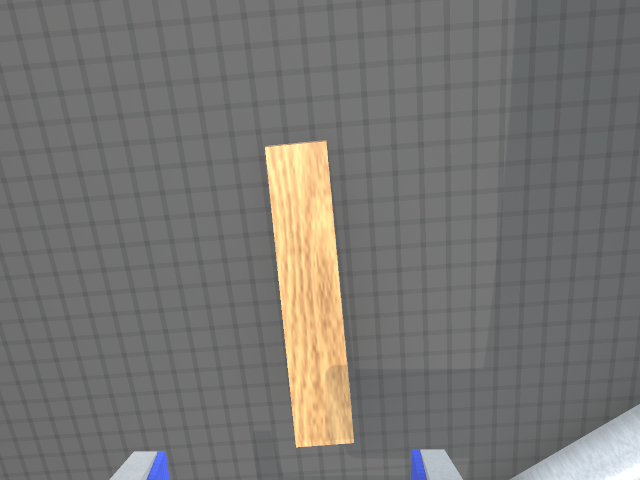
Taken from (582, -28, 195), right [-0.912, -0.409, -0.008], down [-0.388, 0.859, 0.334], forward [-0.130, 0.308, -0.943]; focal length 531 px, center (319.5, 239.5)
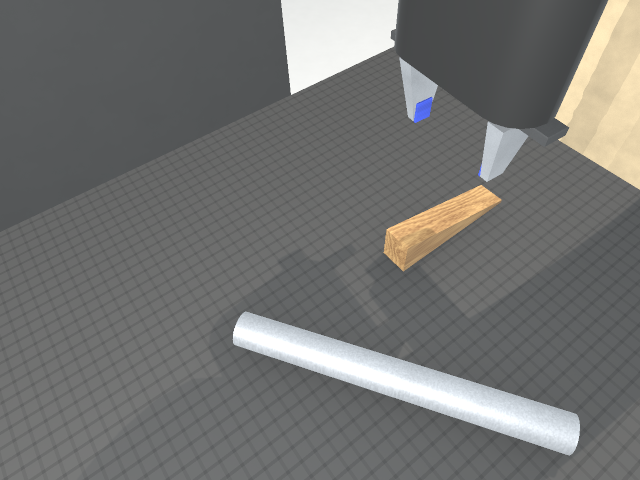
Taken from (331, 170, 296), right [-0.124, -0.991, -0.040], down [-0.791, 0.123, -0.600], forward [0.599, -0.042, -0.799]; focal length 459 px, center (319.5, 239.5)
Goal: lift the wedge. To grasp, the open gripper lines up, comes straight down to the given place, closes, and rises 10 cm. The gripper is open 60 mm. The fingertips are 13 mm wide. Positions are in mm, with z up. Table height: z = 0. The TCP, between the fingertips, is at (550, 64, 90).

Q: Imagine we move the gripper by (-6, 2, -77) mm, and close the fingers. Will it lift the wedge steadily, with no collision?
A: Yes.
